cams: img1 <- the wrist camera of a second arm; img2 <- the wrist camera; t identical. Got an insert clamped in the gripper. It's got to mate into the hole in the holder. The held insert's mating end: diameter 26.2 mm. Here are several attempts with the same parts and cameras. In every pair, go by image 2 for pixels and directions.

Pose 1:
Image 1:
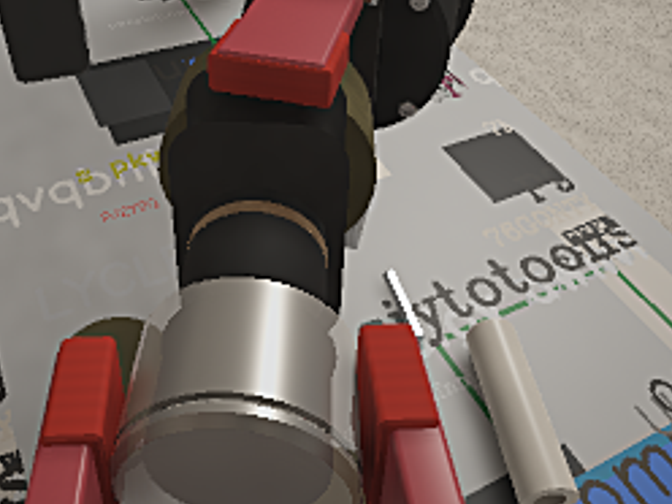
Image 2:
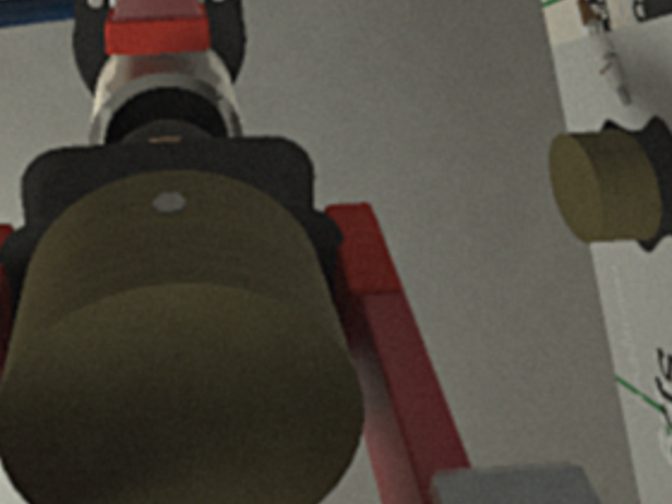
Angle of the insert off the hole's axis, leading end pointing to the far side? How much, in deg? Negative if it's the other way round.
0

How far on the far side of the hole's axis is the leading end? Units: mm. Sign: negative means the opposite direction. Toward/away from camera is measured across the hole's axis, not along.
-0.3

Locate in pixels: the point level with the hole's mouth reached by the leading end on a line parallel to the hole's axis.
(166, 142)

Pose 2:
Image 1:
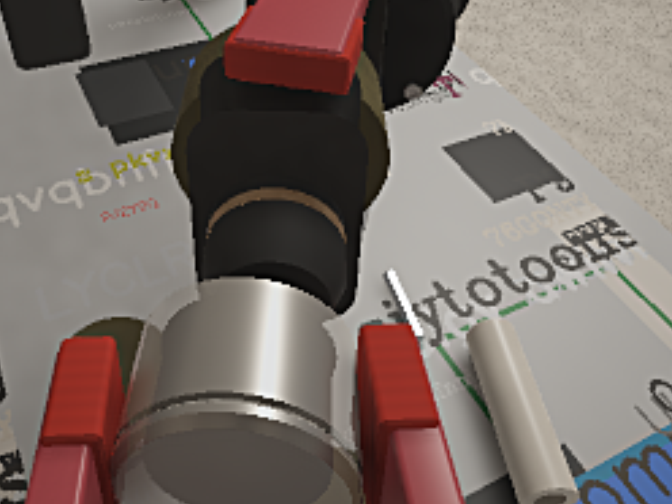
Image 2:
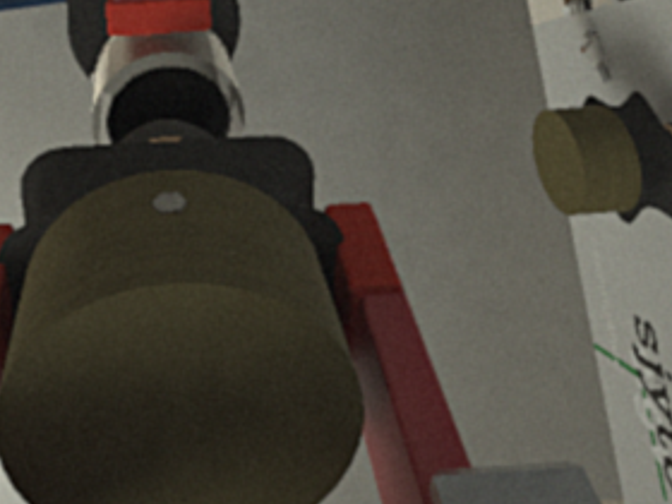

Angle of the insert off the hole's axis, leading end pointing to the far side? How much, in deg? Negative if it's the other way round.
1

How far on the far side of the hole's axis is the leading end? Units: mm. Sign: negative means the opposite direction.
3.4

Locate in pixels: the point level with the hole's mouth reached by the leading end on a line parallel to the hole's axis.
(164, 135)

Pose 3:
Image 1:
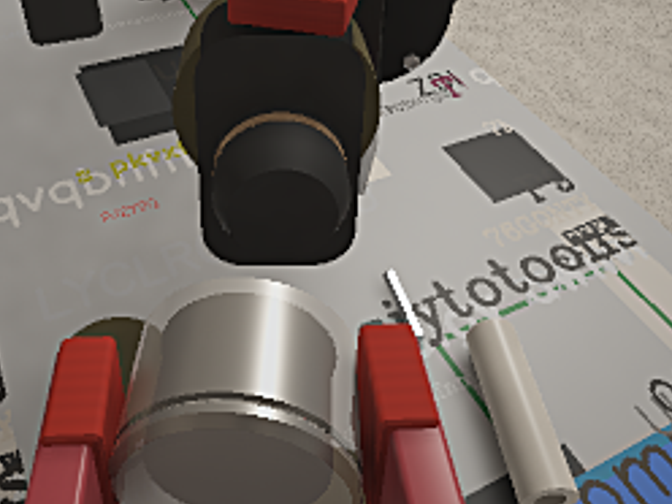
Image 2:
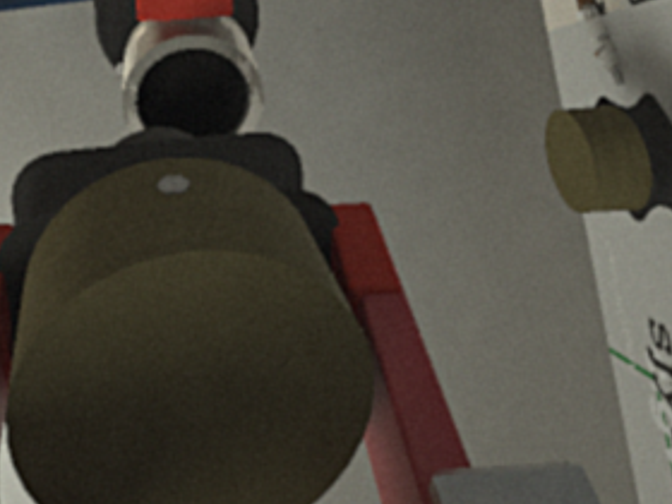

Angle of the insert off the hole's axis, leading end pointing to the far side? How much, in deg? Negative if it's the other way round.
5

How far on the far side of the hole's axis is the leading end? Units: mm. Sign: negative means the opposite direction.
4.2

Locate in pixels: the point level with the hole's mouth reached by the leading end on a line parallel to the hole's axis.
(152, 119)

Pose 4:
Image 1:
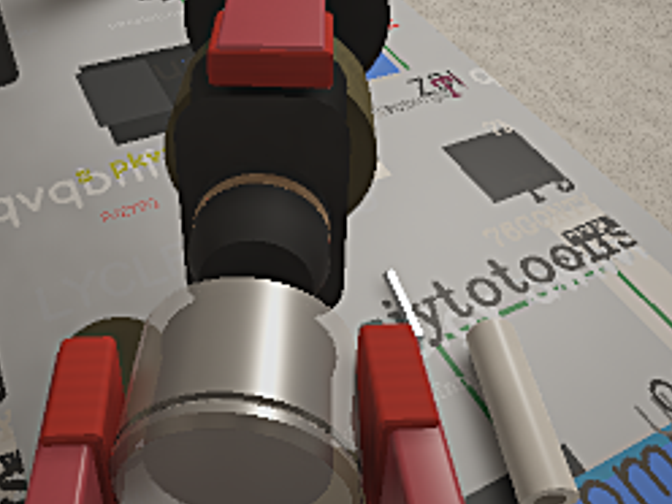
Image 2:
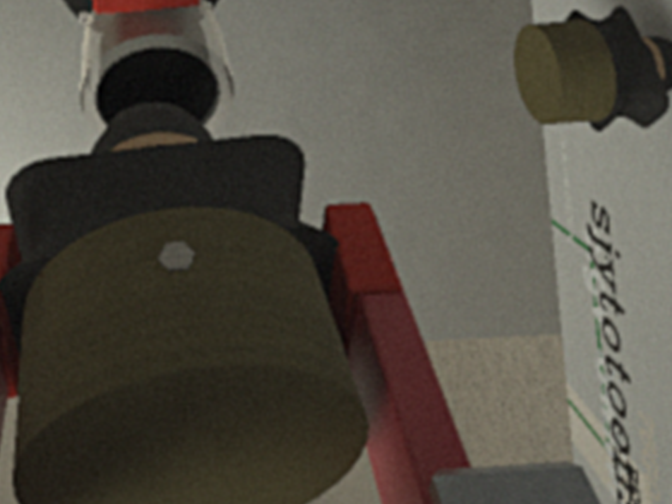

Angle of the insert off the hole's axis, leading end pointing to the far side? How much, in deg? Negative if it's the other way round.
0

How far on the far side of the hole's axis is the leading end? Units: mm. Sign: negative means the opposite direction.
0.2

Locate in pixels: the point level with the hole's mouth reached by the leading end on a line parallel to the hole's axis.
(147, 99)

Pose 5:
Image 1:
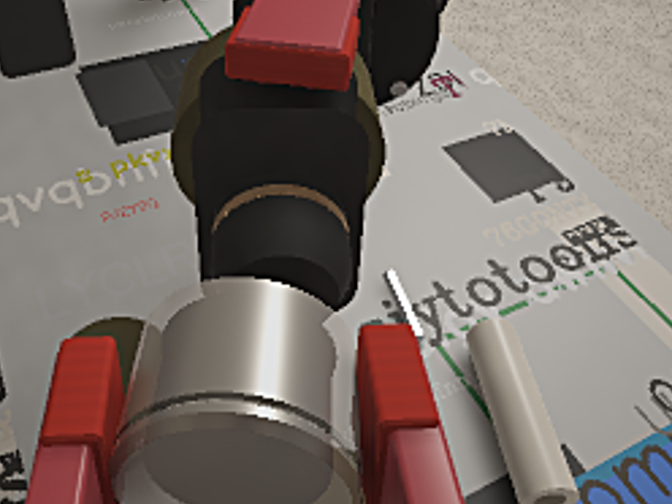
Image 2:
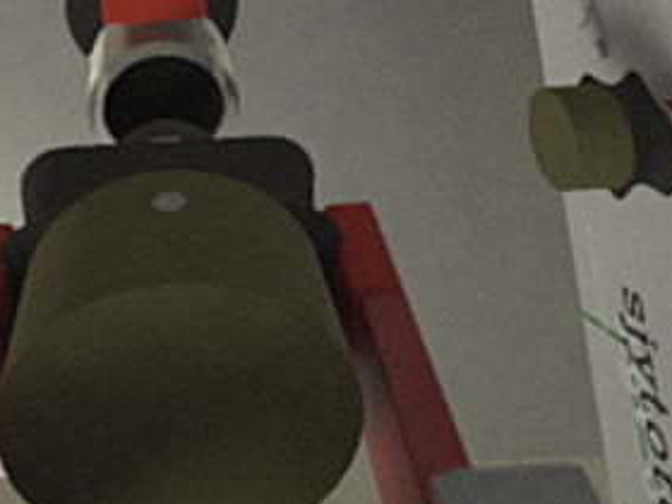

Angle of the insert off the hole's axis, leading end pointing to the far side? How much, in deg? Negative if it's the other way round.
4

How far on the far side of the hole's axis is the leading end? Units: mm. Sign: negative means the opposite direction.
5.0

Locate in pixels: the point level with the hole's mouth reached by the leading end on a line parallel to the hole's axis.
(164, 127)

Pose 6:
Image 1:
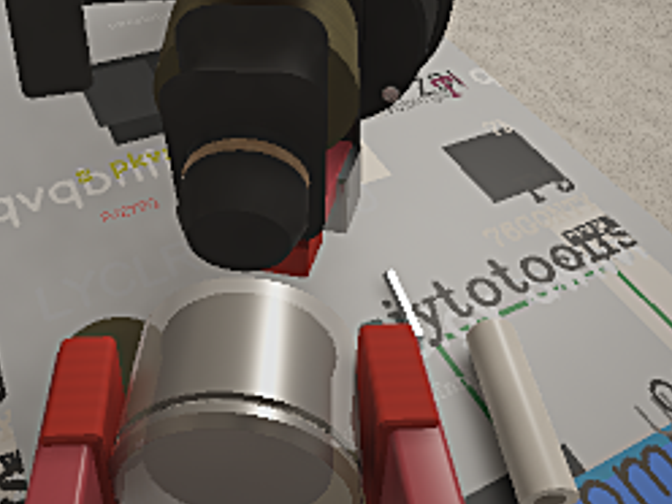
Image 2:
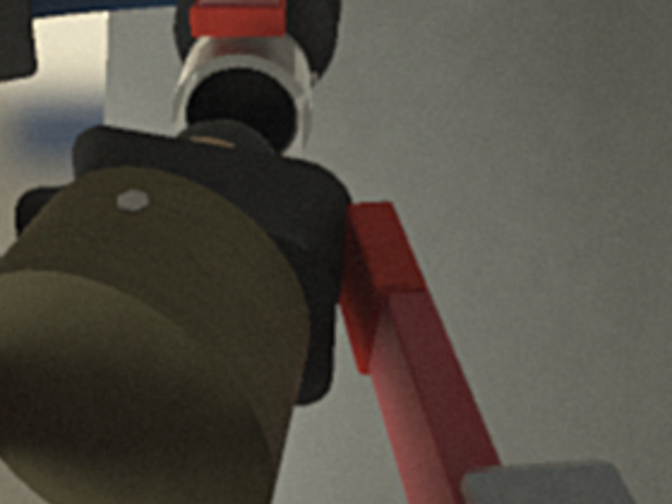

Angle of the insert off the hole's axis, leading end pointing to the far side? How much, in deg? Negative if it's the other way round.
-2

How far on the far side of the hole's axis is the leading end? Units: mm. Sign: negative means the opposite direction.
-3.9

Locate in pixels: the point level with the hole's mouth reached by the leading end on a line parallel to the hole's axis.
(239, 104)
